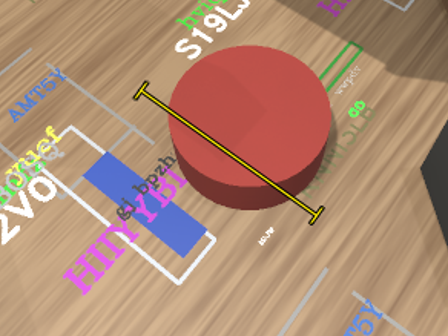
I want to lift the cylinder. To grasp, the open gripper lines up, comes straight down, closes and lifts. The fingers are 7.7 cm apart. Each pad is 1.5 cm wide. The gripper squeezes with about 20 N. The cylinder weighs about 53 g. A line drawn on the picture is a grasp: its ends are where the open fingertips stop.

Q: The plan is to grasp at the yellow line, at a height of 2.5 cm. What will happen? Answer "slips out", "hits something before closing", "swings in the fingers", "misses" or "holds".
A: misses
